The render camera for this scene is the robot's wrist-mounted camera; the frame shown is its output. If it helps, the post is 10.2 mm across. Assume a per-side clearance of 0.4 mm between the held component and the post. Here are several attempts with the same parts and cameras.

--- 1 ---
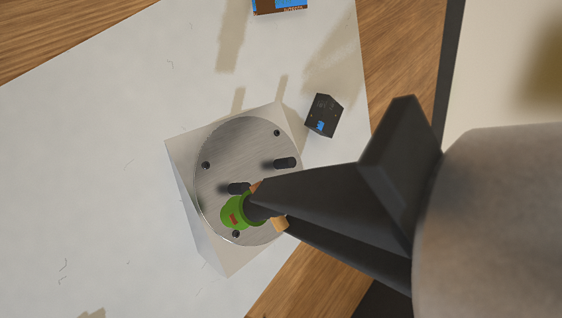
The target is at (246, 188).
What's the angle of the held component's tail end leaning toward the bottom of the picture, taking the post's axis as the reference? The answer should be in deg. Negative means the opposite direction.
-13

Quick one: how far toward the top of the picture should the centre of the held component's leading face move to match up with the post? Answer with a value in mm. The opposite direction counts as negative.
20

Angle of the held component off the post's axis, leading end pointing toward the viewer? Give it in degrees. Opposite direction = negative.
1
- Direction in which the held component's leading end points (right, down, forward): [-0.63, 0.31, 0.71]

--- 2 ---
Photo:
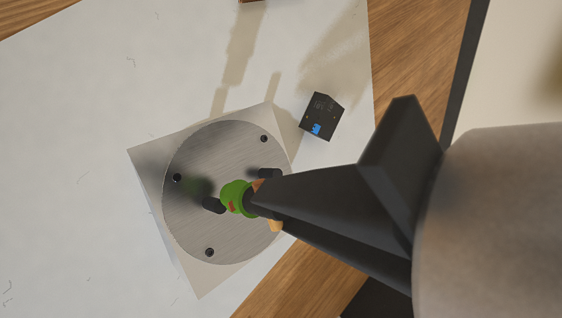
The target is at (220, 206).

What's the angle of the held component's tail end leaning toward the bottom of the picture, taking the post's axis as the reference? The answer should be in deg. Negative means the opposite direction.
-1

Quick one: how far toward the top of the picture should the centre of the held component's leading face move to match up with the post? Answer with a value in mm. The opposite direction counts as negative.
-10

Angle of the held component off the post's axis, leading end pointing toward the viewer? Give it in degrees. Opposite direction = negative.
3
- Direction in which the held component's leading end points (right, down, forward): [-0.65, 0.00, 0.76]

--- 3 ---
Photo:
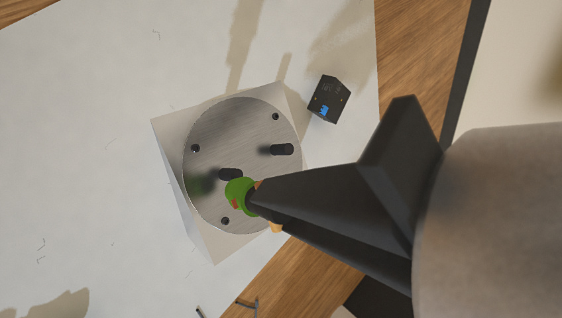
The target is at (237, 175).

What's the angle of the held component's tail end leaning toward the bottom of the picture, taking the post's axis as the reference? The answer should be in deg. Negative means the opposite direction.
5

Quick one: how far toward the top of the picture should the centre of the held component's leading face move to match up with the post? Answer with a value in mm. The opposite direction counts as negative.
11
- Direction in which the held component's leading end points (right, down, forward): [-0.59, -0.09, 0.80]

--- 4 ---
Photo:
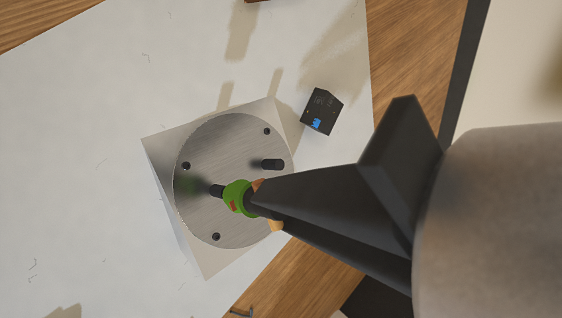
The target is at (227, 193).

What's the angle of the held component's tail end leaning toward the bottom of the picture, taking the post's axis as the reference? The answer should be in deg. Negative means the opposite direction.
0

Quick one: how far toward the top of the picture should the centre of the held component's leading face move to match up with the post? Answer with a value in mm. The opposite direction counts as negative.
0

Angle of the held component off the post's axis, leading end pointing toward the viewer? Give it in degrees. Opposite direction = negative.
0
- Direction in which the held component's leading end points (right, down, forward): [-0.60, 0.00, 0.80]
